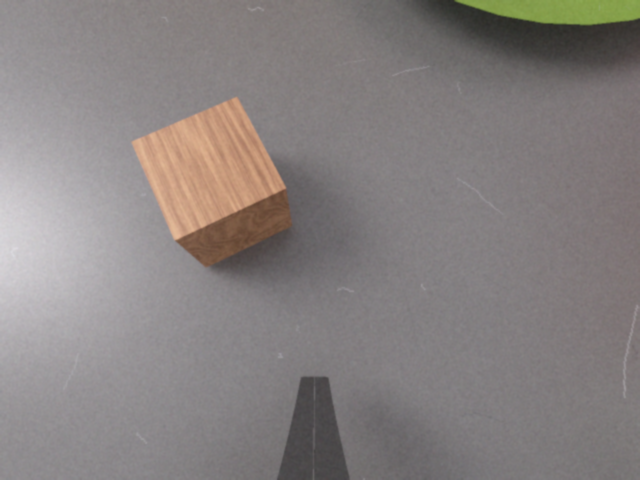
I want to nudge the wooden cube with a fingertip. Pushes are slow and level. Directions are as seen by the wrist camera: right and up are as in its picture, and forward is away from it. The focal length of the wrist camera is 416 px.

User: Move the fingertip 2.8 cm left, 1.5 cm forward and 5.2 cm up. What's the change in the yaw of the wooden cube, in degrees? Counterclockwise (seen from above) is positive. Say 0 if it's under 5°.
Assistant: 0
